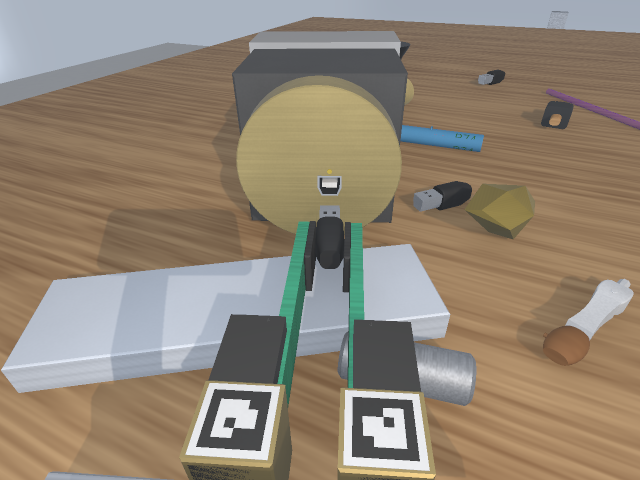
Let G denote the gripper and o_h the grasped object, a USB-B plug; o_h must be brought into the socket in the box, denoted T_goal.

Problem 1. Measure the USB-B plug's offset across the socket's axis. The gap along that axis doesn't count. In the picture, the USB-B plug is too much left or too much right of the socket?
Too much right

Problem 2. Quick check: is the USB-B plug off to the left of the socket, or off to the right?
It's off to the right.

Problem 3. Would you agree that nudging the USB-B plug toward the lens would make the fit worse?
No

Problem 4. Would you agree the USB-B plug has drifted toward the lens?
No

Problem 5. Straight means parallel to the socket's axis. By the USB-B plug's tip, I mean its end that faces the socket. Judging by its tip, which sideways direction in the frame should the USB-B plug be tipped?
Right
